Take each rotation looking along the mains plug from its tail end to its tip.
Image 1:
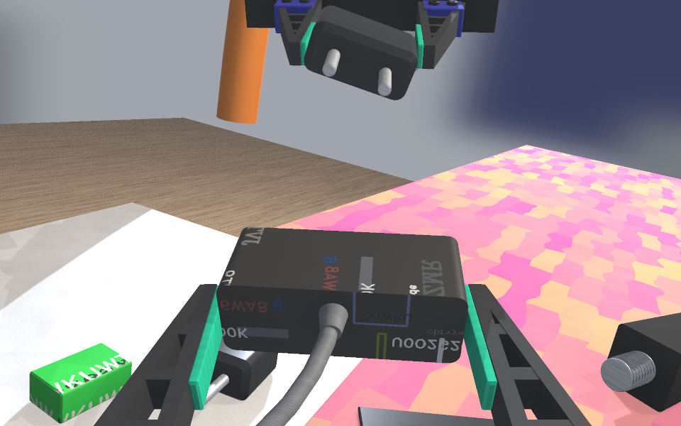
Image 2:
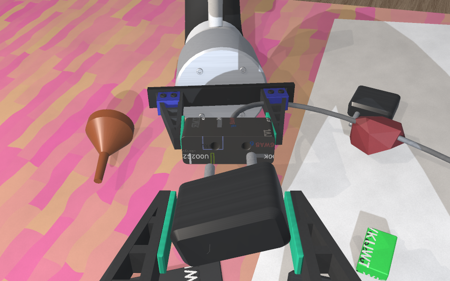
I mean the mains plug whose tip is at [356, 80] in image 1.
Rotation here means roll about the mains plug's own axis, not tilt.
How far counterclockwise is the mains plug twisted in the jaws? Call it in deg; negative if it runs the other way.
18
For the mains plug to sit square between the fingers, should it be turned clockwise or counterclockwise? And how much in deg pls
clockwise, 18 degrees
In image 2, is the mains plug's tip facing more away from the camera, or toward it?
away
